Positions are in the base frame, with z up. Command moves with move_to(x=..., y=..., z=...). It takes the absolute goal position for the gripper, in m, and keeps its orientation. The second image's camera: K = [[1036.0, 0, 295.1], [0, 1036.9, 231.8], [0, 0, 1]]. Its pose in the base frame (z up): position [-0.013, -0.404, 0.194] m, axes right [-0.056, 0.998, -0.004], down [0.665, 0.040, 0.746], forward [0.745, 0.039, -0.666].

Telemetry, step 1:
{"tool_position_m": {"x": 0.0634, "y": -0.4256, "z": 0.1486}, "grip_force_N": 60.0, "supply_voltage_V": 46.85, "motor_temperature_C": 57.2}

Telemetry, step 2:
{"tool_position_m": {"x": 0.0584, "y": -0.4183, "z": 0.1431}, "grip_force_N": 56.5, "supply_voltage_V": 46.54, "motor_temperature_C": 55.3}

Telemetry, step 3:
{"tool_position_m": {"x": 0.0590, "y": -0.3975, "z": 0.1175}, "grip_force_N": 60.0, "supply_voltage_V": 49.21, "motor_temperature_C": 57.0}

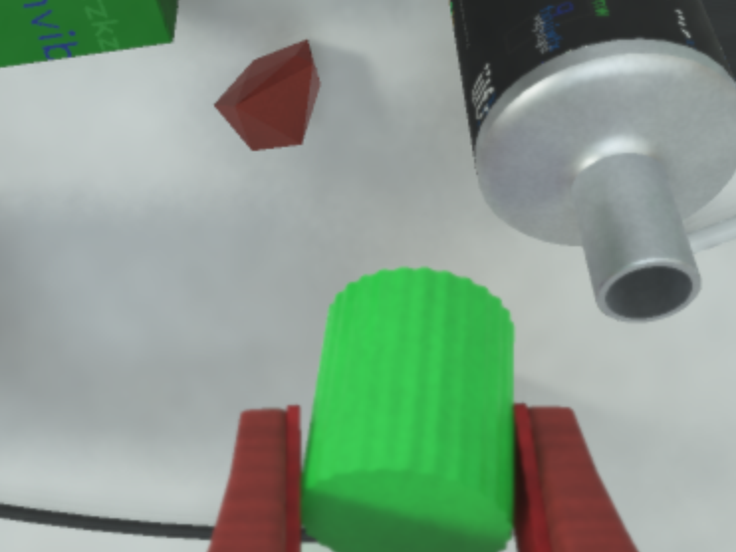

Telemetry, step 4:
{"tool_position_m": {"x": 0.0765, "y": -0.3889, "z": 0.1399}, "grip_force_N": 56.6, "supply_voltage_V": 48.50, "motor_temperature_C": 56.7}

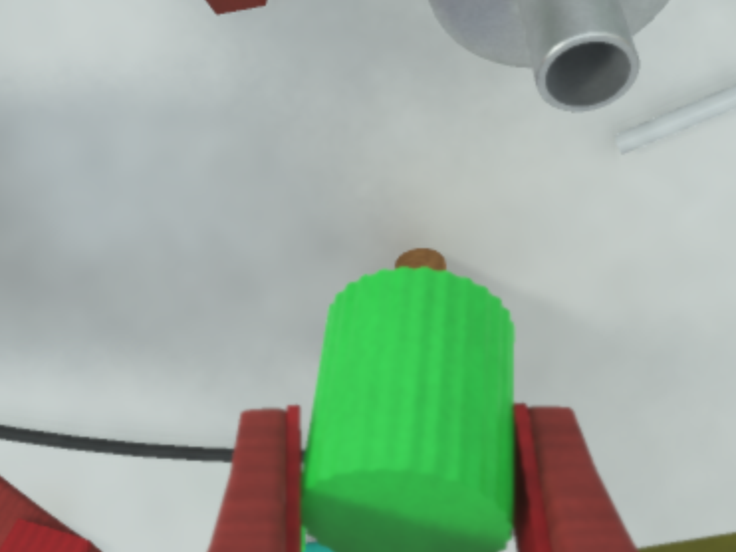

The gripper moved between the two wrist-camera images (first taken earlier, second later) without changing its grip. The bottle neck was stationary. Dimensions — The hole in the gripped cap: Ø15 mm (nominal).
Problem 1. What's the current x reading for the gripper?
0.0765 m

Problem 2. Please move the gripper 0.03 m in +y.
move_to(x=0.0765, y=-0.3589, z=0.1399)

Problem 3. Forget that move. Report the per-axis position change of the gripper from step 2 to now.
{"x": 0.0181, "y": 0.0294, "z": -0.0032}

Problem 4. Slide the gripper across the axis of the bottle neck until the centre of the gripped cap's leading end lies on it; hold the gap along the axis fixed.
move_to(x=0.0740, y=-0.3639, z=0.1399)

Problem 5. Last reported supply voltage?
48.50 V
